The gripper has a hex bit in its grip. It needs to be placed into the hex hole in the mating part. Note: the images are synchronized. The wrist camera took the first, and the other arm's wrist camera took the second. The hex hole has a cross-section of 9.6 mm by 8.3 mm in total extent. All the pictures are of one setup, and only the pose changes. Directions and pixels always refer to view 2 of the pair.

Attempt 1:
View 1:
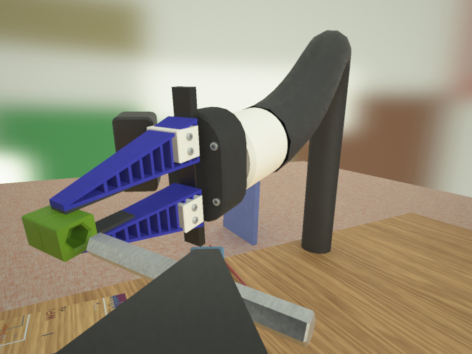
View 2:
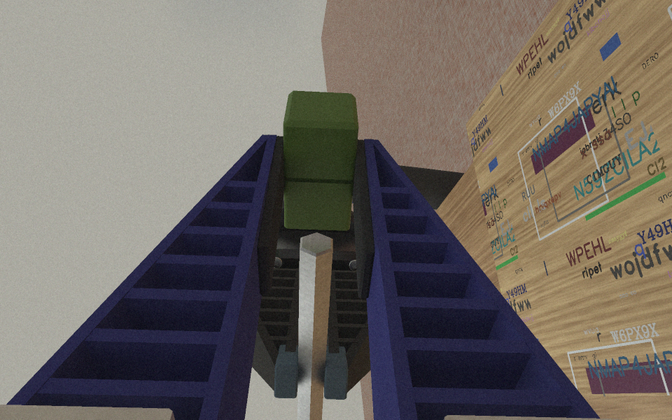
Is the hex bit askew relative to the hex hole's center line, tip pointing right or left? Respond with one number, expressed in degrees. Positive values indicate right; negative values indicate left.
0.0
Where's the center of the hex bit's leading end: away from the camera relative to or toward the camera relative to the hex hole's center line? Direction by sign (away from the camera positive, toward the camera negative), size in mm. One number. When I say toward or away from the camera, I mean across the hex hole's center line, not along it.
0.0
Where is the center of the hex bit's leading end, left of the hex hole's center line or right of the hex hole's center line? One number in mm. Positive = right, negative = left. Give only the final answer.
0.0
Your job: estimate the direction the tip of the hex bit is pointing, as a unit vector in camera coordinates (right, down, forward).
[0.05, -0.81, -0.59]

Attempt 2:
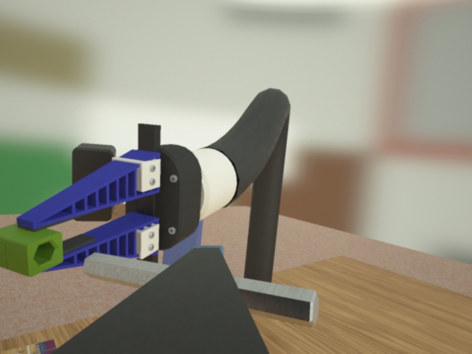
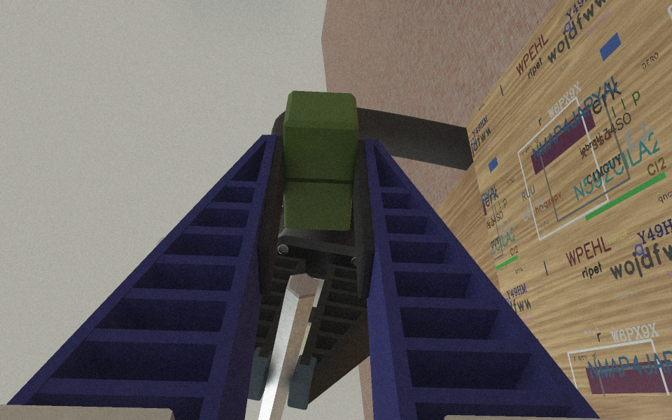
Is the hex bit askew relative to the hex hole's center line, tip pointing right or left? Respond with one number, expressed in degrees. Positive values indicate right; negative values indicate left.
8.3
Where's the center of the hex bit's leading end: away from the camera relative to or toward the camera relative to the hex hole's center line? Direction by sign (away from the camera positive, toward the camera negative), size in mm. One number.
2.7
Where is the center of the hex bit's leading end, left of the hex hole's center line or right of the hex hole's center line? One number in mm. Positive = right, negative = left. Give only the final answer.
-3.0
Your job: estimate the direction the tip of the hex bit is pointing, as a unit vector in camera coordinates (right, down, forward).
[0.20, -0.73, -0.66]

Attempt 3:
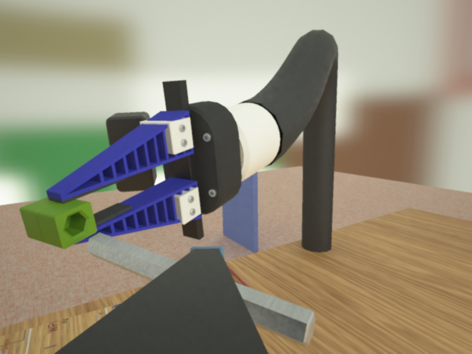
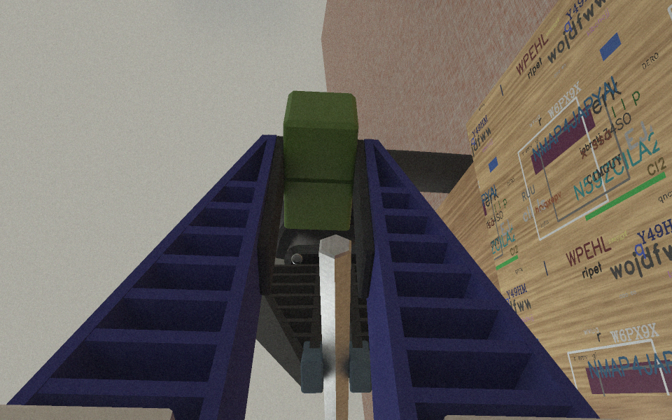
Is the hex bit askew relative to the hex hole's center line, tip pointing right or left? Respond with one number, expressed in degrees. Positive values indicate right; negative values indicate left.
-3.3
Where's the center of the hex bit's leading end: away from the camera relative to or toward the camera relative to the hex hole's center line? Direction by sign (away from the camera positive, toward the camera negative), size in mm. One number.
2.3
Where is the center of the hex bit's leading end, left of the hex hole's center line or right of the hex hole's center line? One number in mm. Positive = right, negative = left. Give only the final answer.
4.4
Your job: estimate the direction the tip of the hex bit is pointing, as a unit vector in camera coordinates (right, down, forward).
[-0.01, -0.79, -0.61]
